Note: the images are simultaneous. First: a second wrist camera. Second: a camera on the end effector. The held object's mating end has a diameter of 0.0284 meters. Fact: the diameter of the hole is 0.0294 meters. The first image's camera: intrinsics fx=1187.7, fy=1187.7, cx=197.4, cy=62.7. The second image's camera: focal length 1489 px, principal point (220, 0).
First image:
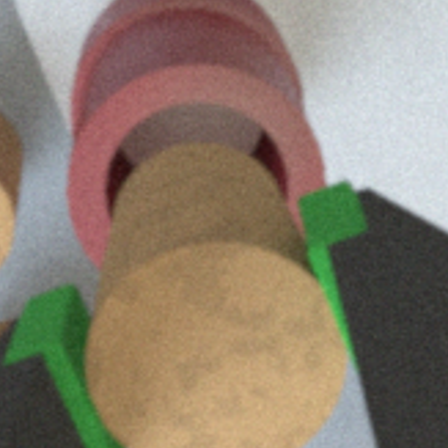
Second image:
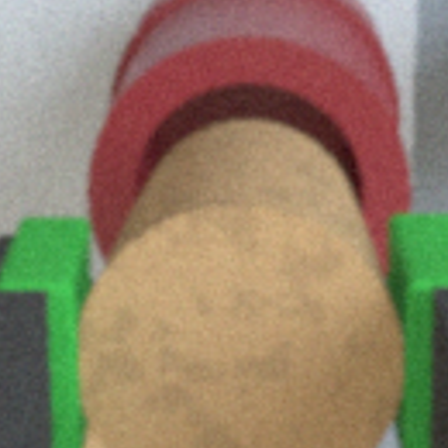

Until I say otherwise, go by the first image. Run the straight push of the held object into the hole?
Yes. It's lined up and straight, so push it straight in.
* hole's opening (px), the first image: (197, 190)
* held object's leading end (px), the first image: (200, 224)
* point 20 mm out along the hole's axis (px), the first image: (203, 240)
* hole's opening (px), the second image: (248, 195)
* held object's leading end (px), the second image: (248, 225)
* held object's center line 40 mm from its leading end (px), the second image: (239, 358)
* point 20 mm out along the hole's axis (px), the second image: (245, 246)
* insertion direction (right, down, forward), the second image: [0.04, -0.16, 0.99]
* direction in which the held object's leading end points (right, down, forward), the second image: [0.04, -0.16, 0.99]
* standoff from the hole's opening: 13.3 mm
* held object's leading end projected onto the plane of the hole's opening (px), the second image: (250, 193)
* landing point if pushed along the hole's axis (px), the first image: (196, 192)
